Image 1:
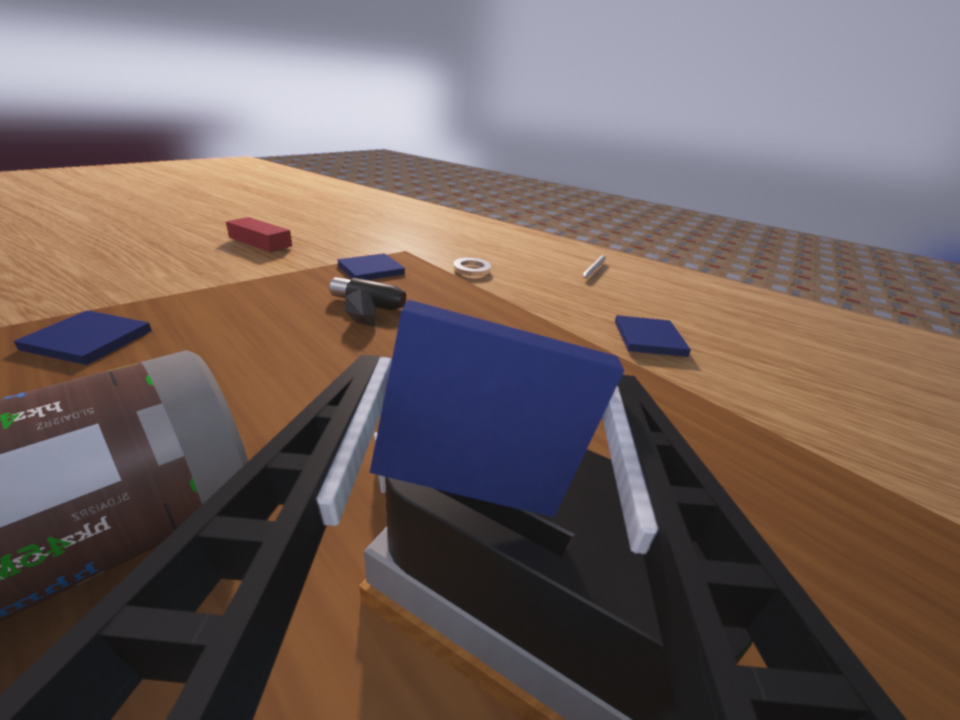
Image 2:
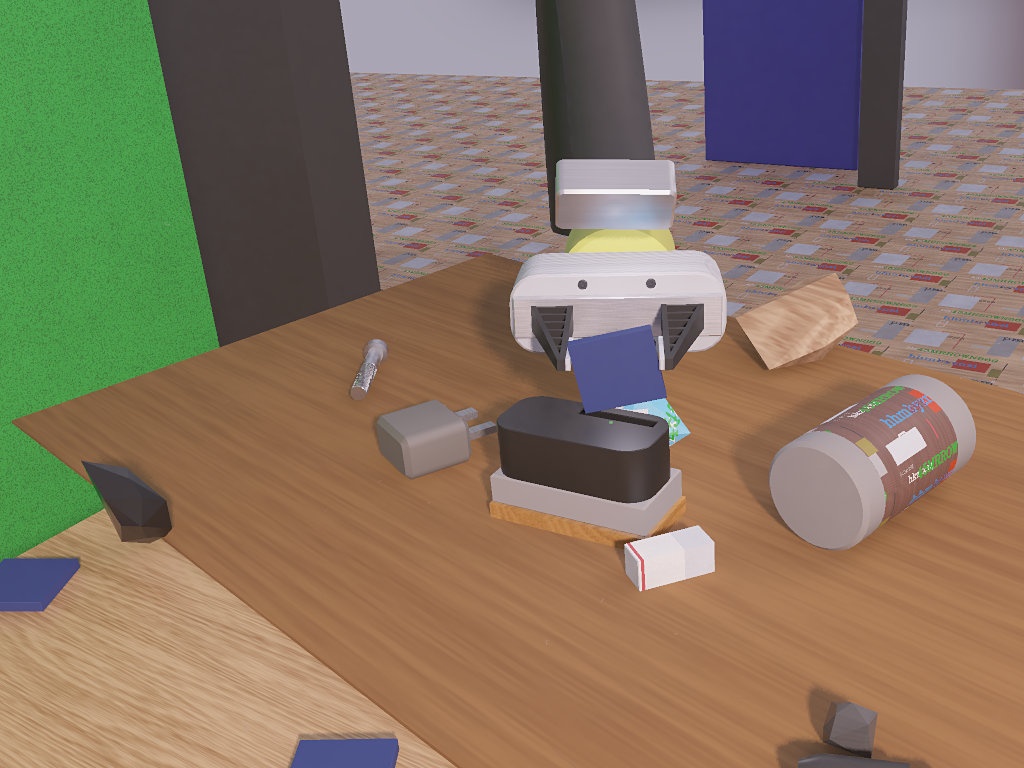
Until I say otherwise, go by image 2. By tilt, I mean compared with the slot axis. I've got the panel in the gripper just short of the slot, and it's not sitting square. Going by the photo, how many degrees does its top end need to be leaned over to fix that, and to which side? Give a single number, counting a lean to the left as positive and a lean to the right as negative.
-10°

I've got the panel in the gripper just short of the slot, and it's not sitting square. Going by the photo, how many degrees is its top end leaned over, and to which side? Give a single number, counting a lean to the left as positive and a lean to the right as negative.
10°

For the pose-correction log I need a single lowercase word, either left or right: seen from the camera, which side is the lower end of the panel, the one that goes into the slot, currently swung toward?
right

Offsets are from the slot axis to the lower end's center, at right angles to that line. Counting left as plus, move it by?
4.4 mm

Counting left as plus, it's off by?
-4.4 mm

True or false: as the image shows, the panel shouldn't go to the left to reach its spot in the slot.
False

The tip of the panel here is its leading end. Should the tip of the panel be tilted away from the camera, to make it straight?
No

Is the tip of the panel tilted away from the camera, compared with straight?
Yes

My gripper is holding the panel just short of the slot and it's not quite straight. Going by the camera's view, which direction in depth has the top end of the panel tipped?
Toward the camera

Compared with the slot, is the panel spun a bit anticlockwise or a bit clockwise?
anticlockwise

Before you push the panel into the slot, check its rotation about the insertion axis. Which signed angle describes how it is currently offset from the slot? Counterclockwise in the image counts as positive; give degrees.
+26°

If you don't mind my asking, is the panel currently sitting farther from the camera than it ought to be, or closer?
farther

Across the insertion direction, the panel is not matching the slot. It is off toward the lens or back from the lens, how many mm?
Back from the lens, 2.0 mm.
